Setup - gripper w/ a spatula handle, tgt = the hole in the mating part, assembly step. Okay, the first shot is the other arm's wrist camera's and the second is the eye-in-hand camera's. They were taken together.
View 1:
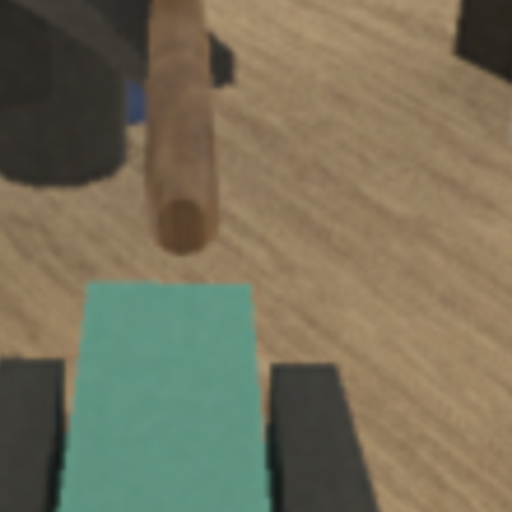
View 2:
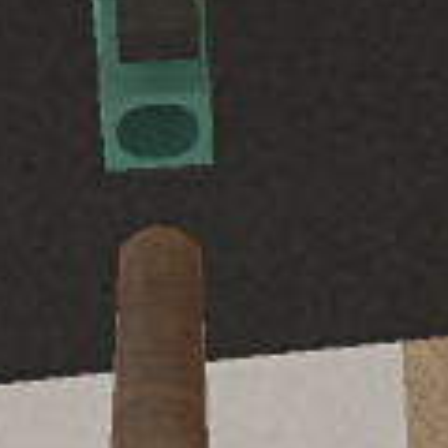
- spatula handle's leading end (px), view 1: (182,227)
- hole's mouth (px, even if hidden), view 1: (167,366)
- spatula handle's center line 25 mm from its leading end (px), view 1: (180,130)
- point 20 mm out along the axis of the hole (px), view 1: (169,265)
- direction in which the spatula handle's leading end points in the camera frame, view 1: [0.01, 0.46, -0.89]
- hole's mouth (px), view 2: (157,131)
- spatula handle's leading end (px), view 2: (161,240)
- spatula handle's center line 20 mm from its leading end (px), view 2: (160,331)
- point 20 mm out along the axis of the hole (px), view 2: (163,202)
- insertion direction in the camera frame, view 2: [-0.06, -0.72, 0.69]
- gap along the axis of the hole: 27.8 mm
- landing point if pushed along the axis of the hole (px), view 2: (154,138)
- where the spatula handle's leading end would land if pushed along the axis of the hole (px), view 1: (181,360)
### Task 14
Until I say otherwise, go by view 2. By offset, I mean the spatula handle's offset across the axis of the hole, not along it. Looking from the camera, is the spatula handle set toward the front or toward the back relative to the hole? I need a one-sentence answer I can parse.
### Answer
It is set toward the back.
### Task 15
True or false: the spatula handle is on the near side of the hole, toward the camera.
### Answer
False
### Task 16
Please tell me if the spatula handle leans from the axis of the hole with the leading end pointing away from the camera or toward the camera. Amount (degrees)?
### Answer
1° away
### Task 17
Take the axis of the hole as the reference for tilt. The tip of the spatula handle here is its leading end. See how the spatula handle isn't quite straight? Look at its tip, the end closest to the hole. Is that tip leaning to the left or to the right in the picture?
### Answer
Right
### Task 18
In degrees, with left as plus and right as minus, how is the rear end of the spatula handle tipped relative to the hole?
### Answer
+3°
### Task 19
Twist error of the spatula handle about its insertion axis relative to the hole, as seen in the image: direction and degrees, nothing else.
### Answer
clockwise 6°
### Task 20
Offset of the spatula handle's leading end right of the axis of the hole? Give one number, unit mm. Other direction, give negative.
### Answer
-0.7
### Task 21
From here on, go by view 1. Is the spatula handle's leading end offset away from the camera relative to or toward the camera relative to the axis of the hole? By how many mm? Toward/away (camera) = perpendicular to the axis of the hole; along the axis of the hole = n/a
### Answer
0.7 mm toward
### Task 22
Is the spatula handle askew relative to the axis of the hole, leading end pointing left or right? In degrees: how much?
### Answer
1° right
